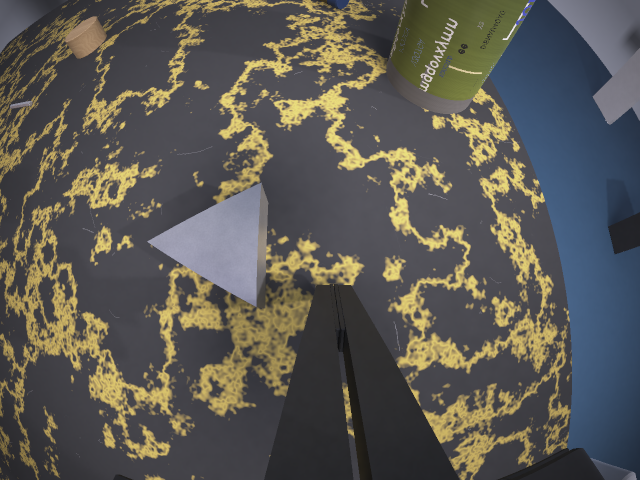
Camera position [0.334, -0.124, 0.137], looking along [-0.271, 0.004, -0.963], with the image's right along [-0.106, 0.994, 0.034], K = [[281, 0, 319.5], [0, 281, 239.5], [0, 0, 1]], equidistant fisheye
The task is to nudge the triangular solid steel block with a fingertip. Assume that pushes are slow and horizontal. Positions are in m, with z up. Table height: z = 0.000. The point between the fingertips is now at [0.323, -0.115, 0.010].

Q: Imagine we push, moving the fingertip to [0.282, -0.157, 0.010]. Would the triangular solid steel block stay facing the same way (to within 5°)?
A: No
